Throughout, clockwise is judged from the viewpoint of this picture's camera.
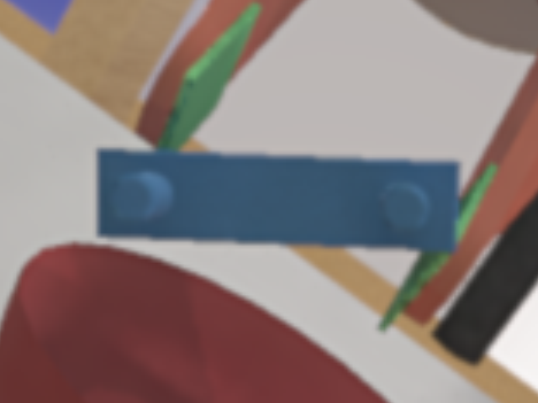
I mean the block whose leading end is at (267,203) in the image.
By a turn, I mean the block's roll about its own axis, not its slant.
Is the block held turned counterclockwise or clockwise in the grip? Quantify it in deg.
Counterclockwise, 32 deg
